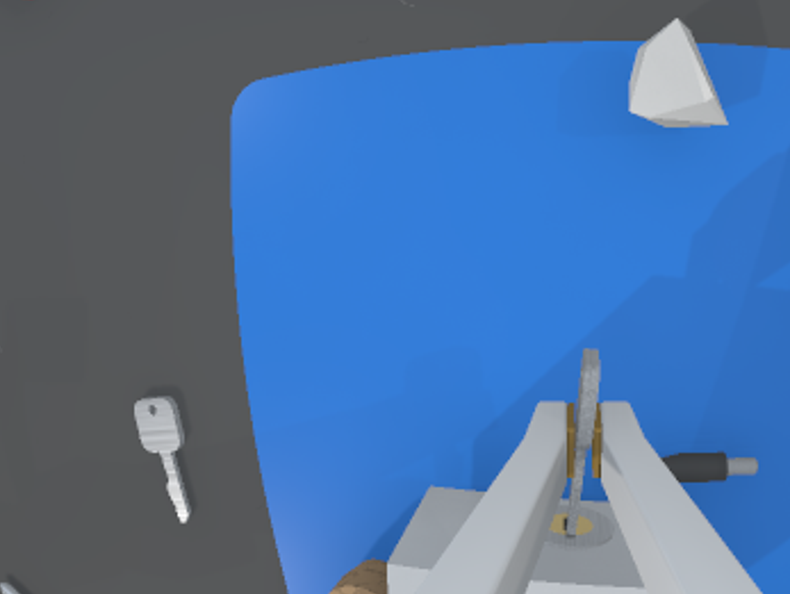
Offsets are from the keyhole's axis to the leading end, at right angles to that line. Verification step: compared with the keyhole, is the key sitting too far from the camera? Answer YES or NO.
NO
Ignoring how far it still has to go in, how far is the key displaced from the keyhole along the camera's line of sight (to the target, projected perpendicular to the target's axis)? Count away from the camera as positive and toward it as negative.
-7 mm
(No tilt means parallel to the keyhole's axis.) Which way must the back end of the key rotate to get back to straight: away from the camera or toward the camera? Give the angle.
Away from the camera, 7°
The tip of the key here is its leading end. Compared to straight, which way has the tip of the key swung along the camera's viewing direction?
Away from the camera
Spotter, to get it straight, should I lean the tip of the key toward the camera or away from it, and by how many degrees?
Toward the camera, 7°
